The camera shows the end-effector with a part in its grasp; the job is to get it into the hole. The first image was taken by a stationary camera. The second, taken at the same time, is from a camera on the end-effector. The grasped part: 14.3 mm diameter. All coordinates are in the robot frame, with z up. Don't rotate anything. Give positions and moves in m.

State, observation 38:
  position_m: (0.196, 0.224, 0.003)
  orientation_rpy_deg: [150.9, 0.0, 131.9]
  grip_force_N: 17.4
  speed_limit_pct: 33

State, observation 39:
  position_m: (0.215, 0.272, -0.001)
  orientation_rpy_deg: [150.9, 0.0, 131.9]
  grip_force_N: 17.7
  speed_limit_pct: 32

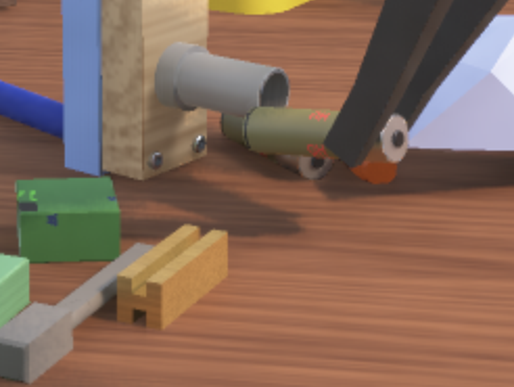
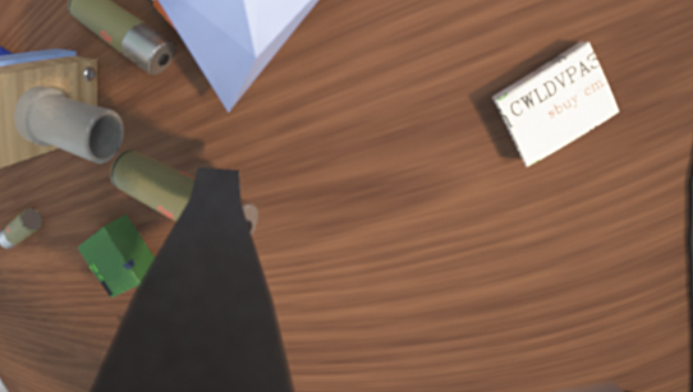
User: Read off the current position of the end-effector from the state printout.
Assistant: (0.215, 0.272, -0.001)

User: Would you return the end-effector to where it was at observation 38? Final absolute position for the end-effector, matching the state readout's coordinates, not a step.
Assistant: (0.196, 0.224, 0.003)
